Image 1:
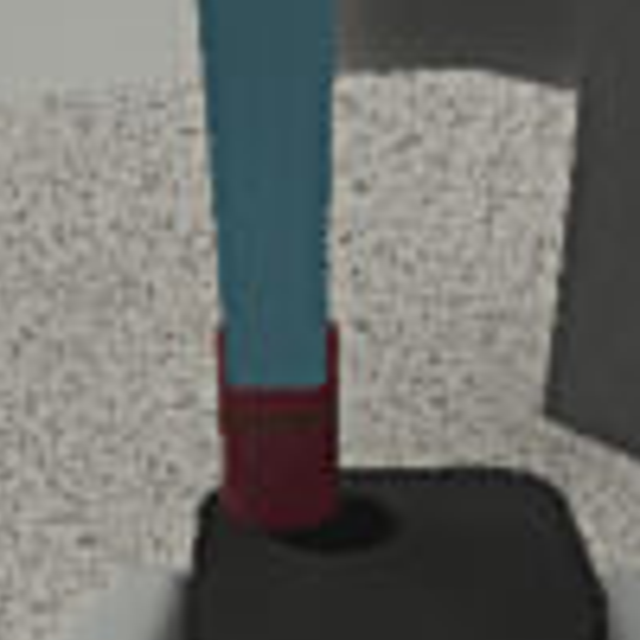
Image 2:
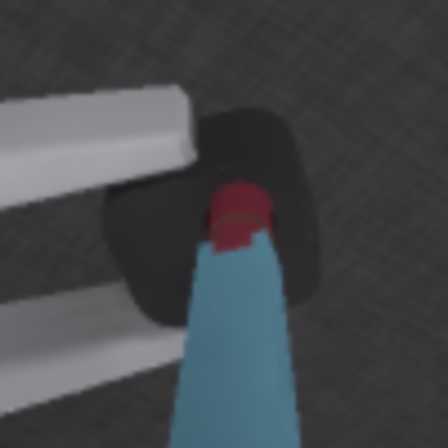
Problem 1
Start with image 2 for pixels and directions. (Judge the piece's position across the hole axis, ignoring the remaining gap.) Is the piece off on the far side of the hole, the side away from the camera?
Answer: No
